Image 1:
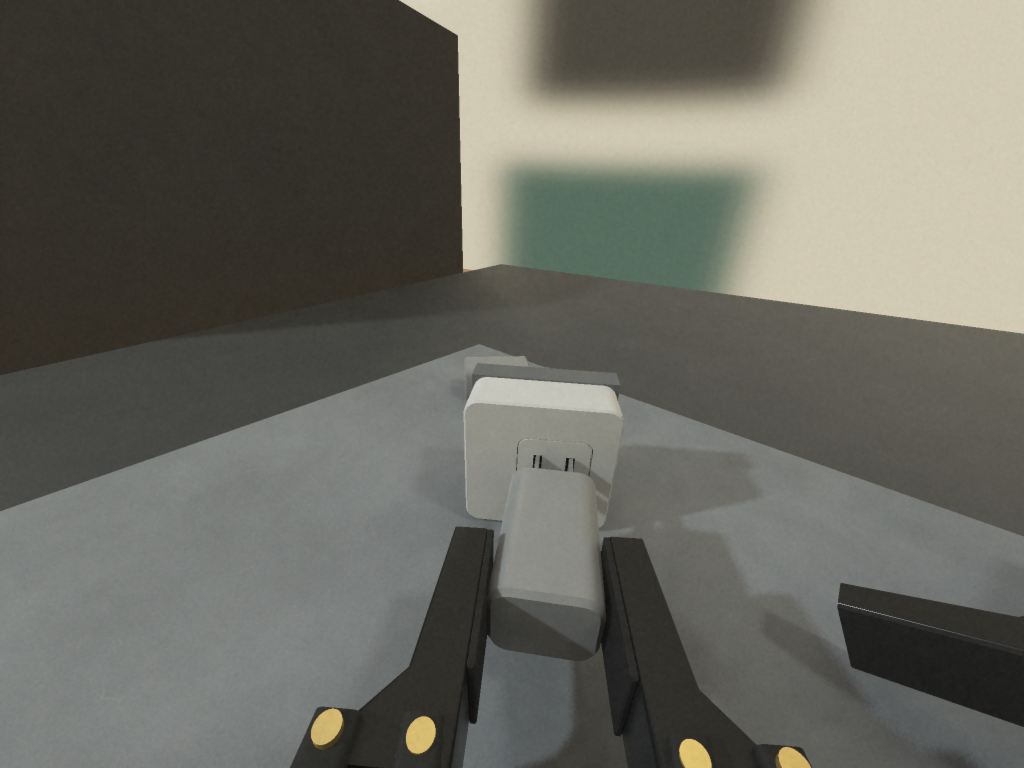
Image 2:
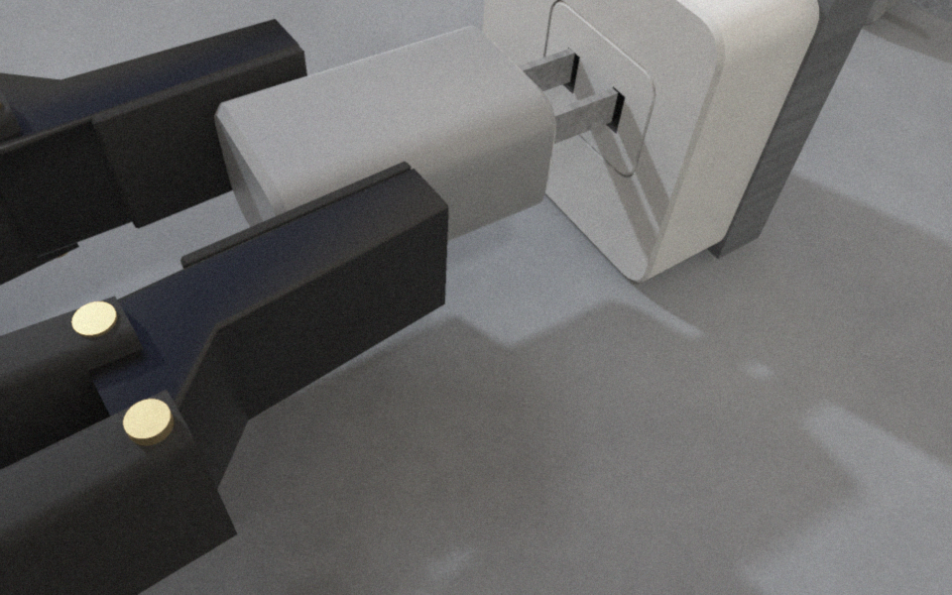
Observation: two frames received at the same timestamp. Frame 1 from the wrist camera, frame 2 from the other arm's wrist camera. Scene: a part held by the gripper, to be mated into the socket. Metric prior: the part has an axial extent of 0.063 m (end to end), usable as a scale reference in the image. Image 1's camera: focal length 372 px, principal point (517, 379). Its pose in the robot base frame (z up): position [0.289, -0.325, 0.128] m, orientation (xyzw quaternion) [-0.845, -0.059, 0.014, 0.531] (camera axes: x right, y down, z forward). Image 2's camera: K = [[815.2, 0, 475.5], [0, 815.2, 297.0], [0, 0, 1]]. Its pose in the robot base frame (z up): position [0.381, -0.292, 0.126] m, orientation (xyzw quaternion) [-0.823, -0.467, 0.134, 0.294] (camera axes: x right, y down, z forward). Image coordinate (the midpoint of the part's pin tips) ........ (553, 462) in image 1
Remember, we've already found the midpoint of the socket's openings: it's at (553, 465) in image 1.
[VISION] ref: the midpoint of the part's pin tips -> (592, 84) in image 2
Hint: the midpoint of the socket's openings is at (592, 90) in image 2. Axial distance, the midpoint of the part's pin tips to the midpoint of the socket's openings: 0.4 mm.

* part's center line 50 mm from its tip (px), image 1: (546, 579)
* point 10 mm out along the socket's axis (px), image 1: (553, 482)
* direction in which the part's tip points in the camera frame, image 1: [0.13, -0.43, 0.89]
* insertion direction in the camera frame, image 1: [0.09, -0.43, 0.90]
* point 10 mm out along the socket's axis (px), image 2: (547, 108)
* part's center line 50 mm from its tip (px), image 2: (334, 177)
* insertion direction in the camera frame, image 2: [0.83, -0.41, 0.37]
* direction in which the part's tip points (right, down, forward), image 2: [0.85, -0.38, 0.35]
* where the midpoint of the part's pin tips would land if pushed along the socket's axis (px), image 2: (593, 83)
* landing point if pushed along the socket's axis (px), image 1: (553, 462)
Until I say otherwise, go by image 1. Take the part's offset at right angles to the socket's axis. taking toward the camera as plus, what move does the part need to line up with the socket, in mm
-1.5 mm
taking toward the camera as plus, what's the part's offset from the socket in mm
+1.5 mm
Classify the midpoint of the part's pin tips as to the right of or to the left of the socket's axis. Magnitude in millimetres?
right, 0.2 mm
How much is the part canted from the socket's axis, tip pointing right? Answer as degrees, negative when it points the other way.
2
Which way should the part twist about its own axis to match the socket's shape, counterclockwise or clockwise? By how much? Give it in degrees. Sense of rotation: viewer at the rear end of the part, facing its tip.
0 degrees
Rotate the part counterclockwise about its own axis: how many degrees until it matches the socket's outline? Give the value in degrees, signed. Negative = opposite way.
0
